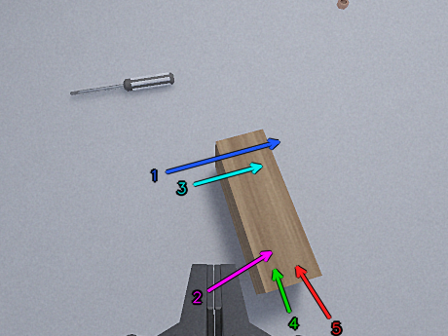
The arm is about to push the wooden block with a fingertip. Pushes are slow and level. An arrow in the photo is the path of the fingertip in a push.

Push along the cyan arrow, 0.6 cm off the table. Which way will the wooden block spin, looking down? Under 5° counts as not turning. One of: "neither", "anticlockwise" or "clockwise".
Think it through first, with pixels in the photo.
The push goes from (194, 184) to (260, 166).
In the photo, it goes mostly right.
The center of mass is at (259, 211). Projected to the push's height, it's at (256, 218).
The push's line passes above the center of mass.
Pushing right, above the center of mass, turns it clockwise.
Answer: clockwise
